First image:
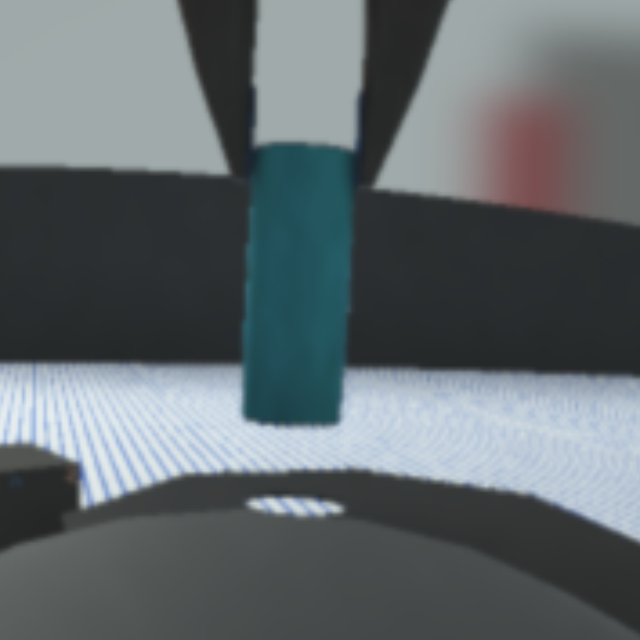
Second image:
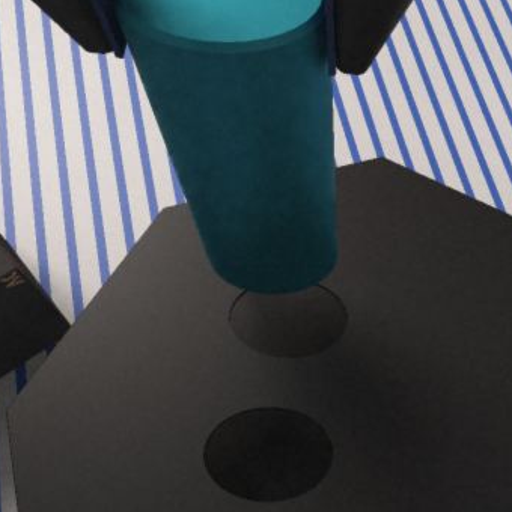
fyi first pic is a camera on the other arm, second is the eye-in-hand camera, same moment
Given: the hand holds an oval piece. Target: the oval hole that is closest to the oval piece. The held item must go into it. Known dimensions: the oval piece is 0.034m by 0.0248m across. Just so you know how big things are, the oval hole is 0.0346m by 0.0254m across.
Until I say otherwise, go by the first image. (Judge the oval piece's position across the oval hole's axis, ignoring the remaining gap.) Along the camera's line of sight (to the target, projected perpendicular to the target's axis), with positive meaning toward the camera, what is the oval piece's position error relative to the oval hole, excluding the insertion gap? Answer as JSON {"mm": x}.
{"mm": -7.2}
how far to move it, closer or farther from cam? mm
closer, 7.2 mm
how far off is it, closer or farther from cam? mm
farther, 7.2 mm
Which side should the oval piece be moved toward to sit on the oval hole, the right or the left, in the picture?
right
